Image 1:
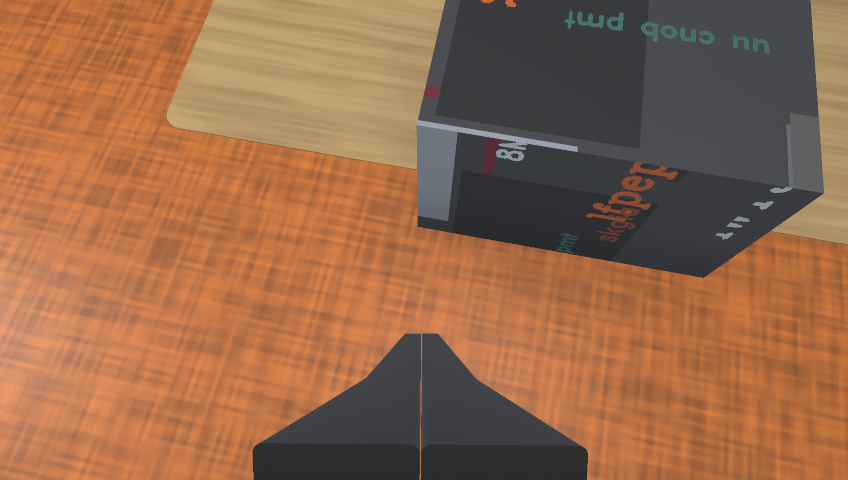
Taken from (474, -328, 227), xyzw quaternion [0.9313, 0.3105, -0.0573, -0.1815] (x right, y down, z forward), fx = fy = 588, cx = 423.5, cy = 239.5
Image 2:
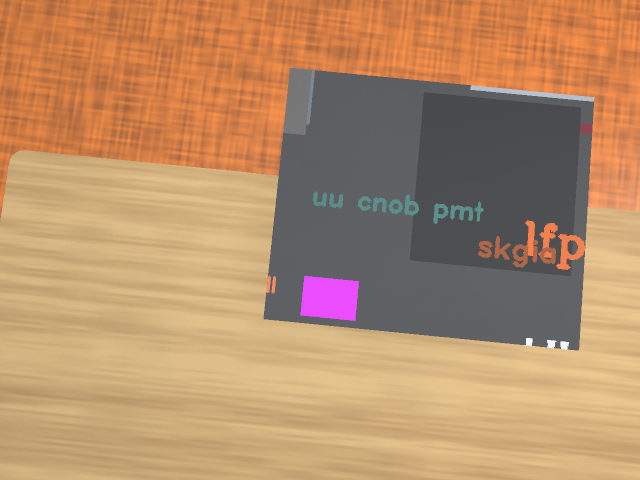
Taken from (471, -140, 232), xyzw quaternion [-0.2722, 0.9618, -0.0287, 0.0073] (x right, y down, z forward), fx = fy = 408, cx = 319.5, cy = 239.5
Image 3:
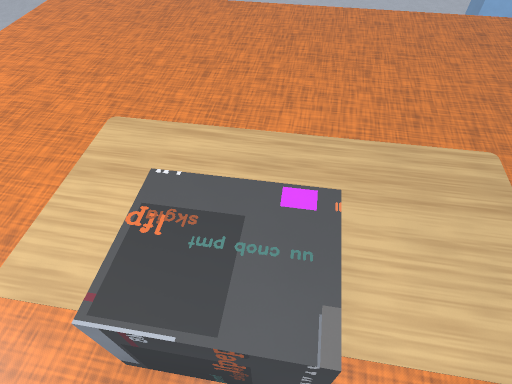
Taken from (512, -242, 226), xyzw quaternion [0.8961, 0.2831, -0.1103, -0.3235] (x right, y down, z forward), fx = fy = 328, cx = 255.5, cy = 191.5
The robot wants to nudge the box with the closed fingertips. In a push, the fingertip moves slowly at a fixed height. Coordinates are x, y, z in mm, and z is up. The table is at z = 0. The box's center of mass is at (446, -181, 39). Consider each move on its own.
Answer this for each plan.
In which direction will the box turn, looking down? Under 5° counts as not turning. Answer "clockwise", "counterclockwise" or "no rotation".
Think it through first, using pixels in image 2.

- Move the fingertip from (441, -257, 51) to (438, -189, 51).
Center of mass: (409, 217)
Path: (510, 80) to (440, 209)
Looking along the push, its line passes 9 mm left of the center of mass.
Pushing on the left turns it clockwise.
Answer: clockwise

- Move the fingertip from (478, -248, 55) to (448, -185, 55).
Center of mass: (409, 217)
Path: (431, 50) to (418, 203)
The line of the push goes through the center of mass.
That leaves almost no lever to turn it.
Answer: no rotation

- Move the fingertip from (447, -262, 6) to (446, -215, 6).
Center of mass: (409, 217)
Path: (469, 102) to (427, 172)
The line of the push goes through the center of mass.
That leaves almost no lever to turn it.
Answer: no rotation
